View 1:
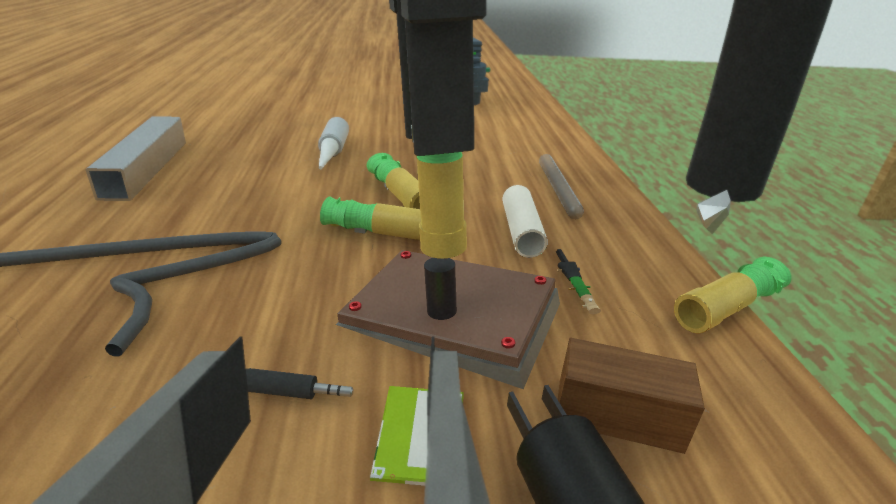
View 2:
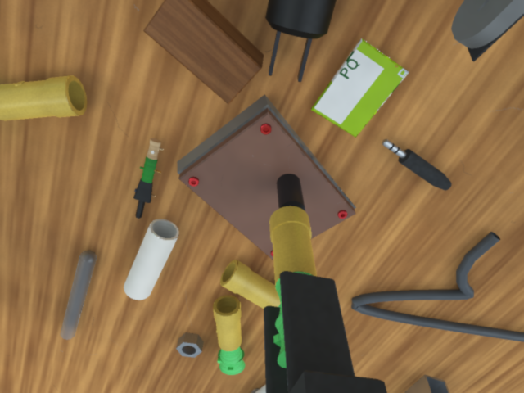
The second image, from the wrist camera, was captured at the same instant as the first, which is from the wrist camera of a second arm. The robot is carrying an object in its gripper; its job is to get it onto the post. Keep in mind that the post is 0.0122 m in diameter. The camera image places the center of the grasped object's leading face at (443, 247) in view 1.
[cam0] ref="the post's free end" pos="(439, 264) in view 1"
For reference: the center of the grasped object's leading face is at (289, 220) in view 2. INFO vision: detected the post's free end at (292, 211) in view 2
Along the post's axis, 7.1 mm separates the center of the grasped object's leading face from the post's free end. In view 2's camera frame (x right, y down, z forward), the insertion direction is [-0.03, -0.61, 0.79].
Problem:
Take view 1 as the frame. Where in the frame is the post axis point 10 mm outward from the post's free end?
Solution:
(438, 241)

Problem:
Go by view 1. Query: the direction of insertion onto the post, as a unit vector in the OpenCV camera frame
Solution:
[0.04, 0.87, 0.49]

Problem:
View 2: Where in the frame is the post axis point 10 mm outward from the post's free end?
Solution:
(294, 225)

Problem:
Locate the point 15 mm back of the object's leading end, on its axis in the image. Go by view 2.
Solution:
(291, 244)

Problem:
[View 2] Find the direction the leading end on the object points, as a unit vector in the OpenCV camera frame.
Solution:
[-0.03, -0.61, 0.79]

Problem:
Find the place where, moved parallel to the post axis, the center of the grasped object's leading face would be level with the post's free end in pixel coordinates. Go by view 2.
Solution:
(287, 210)

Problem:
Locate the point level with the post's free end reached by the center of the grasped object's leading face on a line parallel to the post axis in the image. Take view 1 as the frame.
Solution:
(444, 263)

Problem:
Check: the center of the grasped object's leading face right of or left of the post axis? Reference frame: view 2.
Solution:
Left

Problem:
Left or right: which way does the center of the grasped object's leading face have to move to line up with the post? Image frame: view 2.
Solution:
Right

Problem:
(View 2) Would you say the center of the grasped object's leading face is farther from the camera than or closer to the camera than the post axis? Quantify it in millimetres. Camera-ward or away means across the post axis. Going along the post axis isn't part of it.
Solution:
0.6 mm closer

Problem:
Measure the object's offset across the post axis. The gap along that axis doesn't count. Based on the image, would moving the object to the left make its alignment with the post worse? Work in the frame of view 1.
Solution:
No

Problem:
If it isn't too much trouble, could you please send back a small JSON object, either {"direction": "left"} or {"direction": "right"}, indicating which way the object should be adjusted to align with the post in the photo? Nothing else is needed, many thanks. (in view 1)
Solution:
{"direction": "left"}
